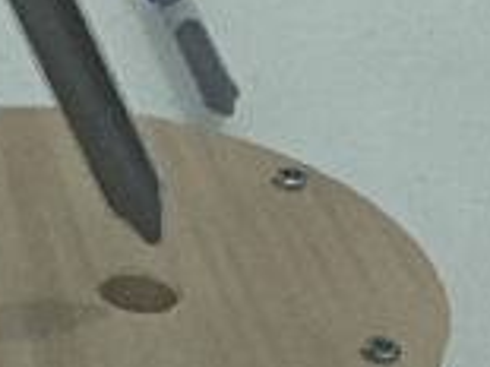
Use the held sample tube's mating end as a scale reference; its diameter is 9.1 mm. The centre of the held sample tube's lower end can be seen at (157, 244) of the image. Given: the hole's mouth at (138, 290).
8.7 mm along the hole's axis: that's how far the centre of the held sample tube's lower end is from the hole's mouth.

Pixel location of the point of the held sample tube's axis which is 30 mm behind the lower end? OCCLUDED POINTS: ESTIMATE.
(73, 66)

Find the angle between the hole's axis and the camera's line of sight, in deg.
60°

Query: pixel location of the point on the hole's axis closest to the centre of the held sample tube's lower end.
(148, 238)

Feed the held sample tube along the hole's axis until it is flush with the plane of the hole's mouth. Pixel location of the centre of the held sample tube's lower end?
(147, 296)

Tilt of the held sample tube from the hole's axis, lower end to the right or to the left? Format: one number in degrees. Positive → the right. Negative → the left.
32

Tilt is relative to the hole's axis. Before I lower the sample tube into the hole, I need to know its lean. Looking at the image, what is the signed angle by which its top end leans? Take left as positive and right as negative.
32°

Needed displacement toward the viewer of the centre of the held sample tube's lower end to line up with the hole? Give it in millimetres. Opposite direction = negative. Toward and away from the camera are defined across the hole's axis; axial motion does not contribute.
-1.3

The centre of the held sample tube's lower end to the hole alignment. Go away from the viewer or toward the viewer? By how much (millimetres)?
away, 1.3 mm
